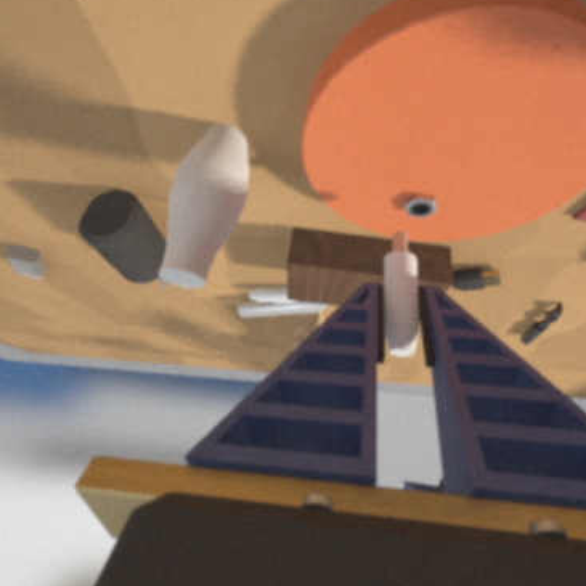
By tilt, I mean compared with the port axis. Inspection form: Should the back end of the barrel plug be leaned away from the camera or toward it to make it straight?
The back end should be leaned 3° away from the camera.

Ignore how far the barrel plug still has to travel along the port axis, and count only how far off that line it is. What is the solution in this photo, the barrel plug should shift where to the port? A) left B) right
B
